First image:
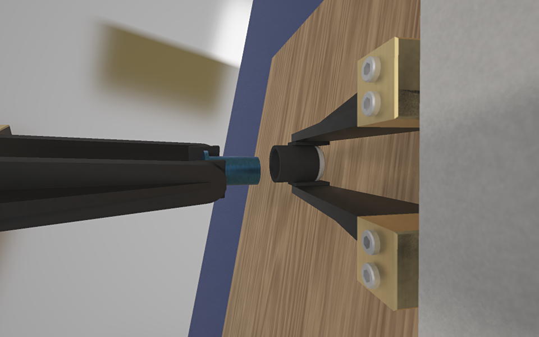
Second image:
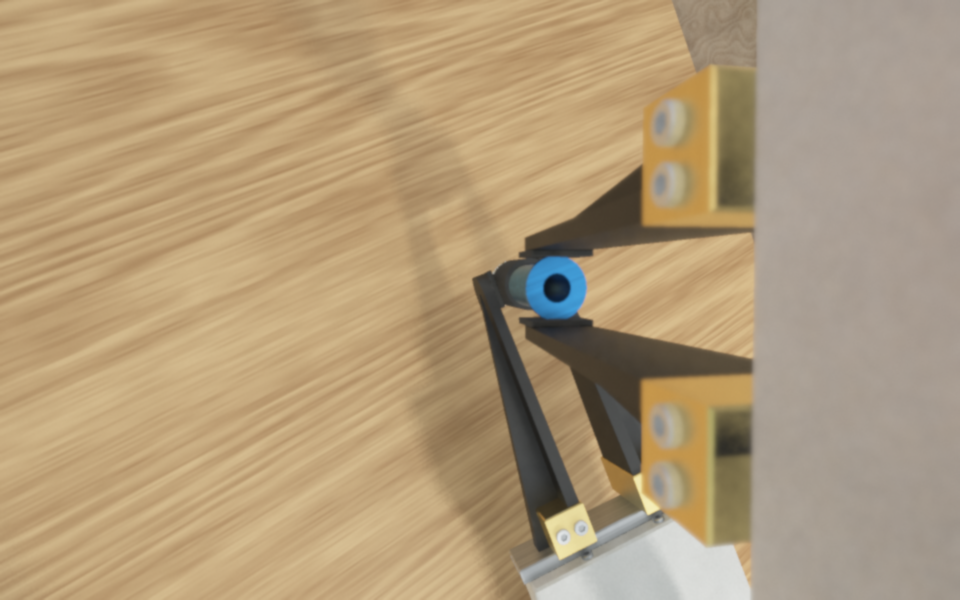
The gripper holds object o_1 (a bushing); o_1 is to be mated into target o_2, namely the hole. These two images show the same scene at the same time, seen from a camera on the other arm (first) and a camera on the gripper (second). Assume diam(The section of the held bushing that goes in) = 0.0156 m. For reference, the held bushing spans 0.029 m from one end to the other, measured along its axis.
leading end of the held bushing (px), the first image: (256, 170)
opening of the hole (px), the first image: (274, 164)
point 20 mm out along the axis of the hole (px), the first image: (239, 164)
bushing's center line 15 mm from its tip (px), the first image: (229, 170)
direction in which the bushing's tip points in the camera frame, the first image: [0.95, 0.00, 0.33]
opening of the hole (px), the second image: (530, 284)
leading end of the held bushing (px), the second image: (528, 285)
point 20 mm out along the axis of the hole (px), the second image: (546, 285)
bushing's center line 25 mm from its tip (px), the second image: (552, 287)
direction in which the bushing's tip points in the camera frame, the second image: [-0.24, -0.05, 0.97]
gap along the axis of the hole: 10 mm
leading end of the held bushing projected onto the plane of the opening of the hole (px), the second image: (521, 284)
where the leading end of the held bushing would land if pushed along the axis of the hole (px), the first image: (274, 170)
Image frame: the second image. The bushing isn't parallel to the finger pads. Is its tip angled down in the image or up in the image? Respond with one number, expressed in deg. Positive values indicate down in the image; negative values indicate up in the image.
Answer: -0.8
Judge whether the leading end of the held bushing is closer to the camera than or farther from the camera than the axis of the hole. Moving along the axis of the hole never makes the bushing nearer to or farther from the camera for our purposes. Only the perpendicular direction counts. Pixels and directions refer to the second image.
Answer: closer
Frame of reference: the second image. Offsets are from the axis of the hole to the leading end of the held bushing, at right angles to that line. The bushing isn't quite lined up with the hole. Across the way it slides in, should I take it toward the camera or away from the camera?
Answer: away
